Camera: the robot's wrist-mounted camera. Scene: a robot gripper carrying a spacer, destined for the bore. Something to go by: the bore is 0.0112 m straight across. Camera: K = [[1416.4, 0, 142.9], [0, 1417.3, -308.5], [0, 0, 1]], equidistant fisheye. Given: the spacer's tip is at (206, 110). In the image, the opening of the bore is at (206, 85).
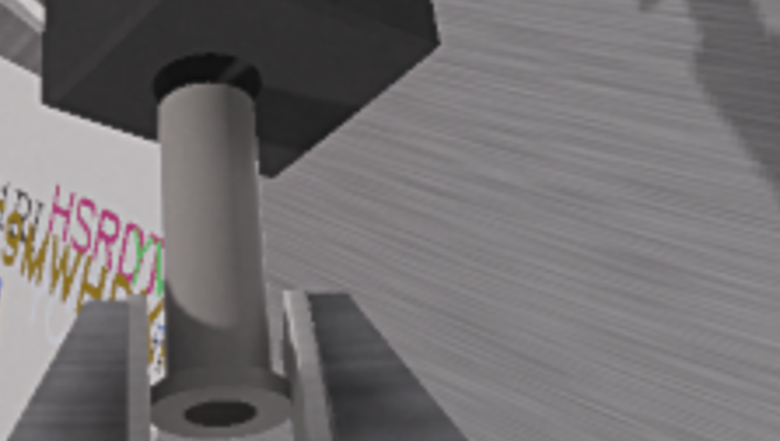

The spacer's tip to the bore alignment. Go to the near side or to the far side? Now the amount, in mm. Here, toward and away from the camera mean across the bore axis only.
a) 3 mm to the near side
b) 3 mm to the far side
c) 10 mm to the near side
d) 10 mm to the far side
a
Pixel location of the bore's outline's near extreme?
(205, 53)
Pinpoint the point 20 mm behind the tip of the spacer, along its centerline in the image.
(214, 282)
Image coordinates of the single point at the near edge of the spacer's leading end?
(205, 83)
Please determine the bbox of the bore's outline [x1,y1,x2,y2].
[151, 53, 261, 115]
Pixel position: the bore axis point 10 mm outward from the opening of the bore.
(211, 168)
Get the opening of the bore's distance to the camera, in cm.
14.5 cm
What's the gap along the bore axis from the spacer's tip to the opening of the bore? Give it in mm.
1 mm
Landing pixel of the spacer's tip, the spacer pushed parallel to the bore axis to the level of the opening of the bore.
(206, 102)
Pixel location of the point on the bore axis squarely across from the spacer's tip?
(207, 93)
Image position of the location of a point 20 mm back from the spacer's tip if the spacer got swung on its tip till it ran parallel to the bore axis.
(215, 282)
